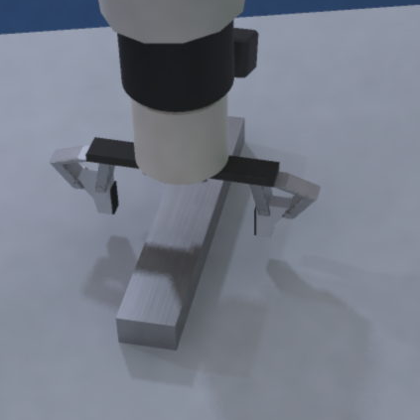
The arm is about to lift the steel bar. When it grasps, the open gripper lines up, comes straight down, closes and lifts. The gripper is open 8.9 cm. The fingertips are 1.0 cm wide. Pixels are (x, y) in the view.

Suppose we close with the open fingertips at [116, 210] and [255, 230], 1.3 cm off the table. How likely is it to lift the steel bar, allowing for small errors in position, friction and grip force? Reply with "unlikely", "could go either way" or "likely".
likely
